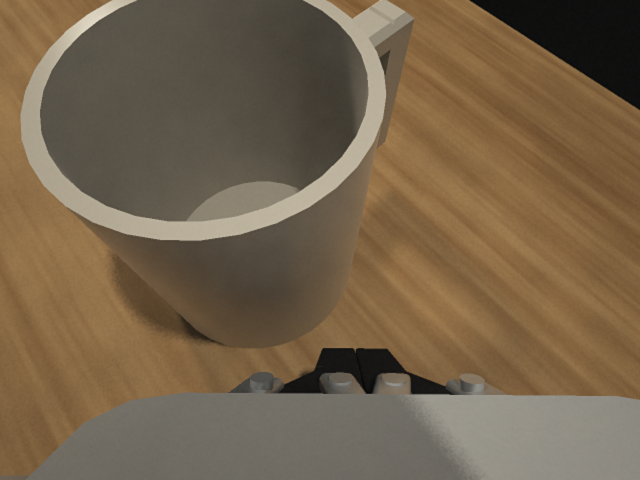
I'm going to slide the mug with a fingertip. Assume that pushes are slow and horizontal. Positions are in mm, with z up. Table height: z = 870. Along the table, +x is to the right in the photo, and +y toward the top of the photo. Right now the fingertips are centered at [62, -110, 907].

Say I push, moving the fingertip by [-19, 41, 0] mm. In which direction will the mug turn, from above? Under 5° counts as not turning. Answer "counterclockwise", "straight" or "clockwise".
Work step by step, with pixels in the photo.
The push goes from [354, 386] to [284, 241].
In the photo, it goes mostly up.
The center of mass is at [260, 194].
The push's line passes through the center of mass.
Pushing up, through the center of mass, slides it with almost no turn.
Answer: straight

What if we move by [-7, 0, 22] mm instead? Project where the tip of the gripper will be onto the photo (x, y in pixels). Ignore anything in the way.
[327, 373]
